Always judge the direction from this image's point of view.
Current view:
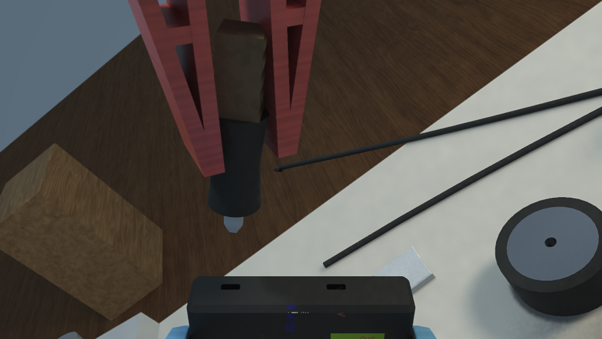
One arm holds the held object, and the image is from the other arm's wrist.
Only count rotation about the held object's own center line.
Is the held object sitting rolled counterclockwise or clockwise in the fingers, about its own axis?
Clockwise
